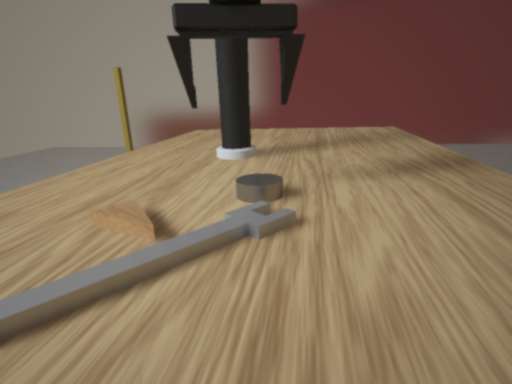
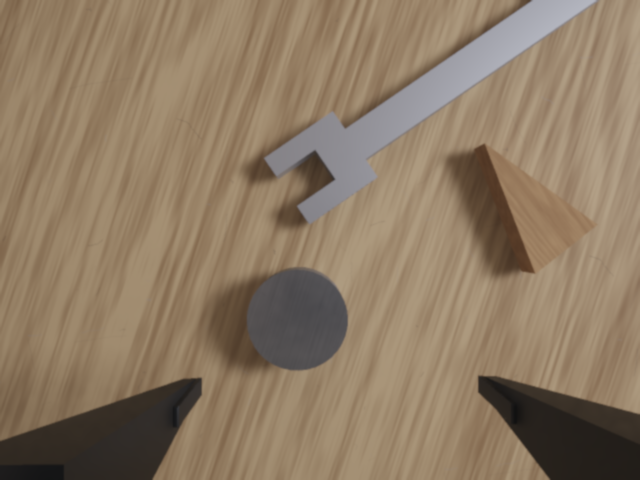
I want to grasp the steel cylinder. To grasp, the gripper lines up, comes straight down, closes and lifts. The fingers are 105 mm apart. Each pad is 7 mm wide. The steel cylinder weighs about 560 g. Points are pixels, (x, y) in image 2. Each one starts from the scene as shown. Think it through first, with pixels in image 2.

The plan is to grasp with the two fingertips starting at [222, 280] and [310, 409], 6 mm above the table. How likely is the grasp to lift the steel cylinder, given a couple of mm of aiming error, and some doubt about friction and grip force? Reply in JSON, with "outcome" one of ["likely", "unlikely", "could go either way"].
Way in: clear.
The fingers overlap it by 17 mm from their tips.
They meet a corner or a slope.
That's too steep for friction to hold.
Answer: {"outcome": "unlikely"}

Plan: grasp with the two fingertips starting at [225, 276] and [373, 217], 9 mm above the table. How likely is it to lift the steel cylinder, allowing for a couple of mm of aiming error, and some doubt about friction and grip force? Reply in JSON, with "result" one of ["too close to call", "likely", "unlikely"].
Way in: clear.
Between the pads: nothing. They close 7 mm to the side of it.
Answer: {"result": "unlikely"}

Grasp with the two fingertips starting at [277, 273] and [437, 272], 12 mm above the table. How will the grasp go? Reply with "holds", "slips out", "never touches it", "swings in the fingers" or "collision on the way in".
Way in: a finger hits the steel cylinder at [275, 274].
Answer: collision on the way in
